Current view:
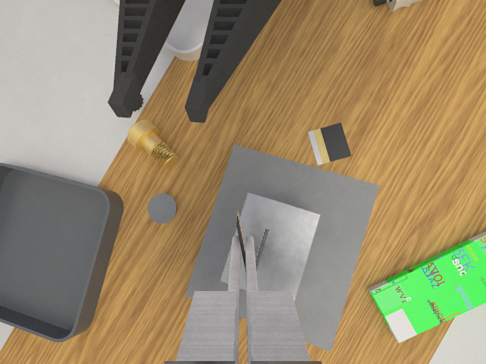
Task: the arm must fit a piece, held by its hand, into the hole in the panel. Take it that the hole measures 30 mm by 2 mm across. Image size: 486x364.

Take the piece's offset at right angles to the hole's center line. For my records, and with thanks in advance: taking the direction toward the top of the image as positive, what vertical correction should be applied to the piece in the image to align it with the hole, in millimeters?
-11.1 mm
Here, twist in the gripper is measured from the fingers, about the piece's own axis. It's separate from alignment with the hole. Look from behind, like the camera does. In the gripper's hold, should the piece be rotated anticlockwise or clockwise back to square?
It should be rotated clockwise by 11 degrees.
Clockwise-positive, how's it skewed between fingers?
-11°
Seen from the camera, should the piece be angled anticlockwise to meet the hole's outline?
No
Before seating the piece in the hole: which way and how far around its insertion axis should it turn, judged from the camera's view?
clockwise 27°
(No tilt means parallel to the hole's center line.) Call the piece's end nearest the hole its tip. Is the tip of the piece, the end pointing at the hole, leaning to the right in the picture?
No
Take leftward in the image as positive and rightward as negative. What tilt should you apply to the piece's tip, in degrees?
-9°
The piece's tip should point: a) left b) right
b
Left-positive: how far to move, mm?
-8.1 mm
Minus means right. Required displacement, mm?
-8.1 mm
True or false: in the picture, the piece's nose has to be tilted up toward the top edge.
False
